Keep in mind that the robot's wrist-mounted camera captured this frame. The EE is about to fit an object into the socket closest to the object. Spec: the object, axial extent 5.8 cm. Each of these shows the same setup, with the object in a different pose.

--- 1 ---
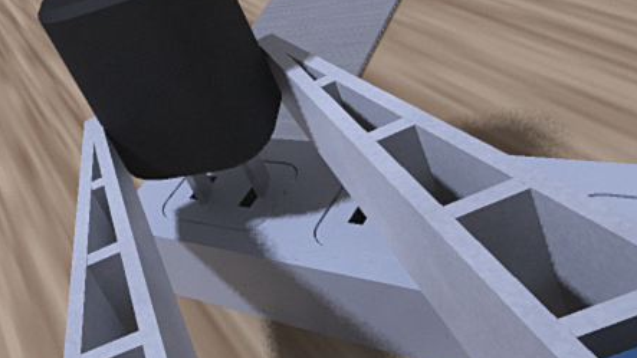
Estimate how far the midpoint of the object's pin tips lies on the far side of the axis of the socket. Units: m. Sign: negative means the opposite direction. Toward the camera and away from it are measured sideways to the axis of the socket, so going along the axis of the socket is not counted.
-0.002
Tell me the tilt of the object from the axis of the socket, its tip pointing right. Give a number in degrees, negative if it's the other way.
1.6
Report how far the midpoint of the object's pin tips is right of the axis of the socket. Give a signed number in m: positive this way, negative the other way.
0.001
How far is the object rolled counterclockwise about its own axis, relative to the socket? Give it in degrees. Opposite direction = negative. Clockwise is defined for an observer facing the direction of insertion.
19.6
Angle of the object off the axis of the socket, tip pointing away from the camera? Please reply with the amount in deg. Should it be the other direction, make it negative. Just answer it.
-0.1

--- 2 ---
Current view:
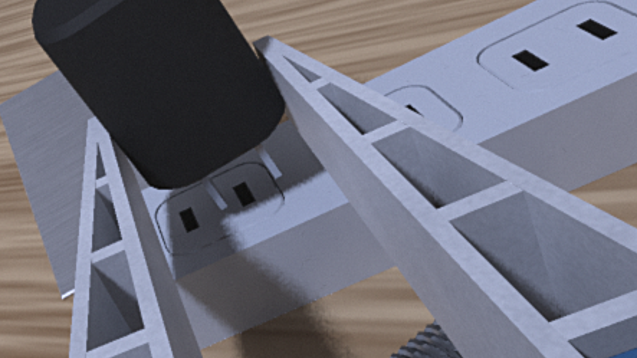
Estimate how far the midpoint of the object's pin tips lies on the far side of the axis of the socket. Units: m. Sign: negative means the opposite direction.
0.000
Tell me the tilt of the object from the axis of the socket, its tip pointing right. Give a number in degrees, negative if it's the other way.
6.5
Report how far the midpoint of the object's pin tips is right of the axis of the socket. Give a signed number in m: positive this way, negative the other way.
0.008
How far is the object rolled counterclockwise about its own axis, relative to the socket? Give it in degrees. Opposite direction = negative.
0.0
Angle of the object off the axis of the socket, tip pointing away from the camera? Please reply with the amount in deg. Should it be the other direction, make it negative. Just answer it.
0.1
